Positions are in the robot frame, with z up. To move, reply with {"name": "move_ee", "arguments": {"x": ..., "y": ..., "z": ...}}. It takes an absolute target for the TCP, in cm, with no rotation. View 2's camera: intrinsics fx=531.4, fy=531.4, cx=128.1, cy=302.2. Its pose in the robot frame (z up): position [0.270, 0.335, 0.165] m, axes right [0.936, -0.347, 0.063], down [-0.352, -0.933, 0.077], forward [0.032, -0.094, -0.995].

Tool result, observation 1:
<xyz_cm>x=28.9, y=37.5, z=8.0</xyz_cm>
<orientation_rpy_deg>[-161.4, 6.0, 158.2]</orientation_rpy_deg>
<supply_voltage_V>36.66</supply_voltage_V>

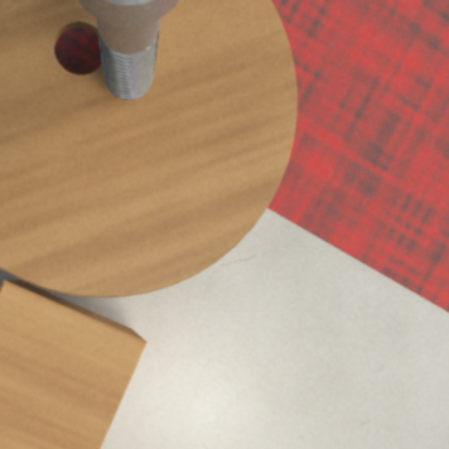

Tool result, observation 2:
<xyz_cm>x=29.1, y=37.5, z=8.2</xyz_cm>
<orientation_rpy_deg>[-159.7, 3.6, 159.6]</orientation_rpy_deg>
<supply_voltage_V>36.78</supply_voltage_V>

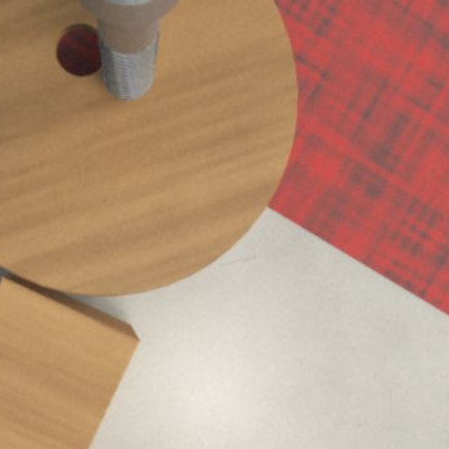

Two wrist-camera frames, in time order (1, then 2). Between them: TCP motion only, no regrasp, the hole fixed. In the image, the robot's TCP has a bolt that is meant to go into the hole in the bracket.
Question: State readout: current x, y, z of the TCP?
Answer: x=29.1, y=37.5, z=8.2
